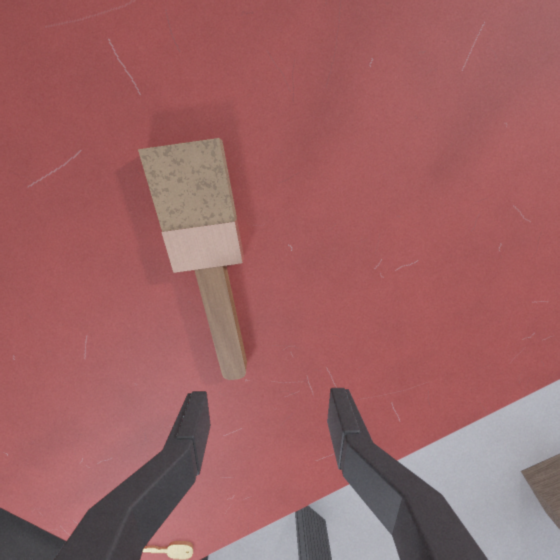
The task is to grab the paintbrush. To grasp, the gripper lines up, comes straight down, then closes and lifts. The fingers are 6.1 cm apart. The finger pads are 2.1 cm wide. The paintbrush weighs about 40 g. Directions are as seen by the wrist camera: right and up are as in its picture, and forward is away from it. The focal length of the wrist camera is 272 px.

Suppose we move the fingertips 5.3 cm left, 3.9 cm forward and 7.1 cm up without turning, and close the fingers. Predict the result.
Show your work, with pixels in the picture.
Open fingertips: (144, 271) and (238, 271)
Their height above the table: 0.7 cm
Way in: a finger hits the paintbrush at (237, 257).
Answer: A finger hits the paintbrush on the way in.
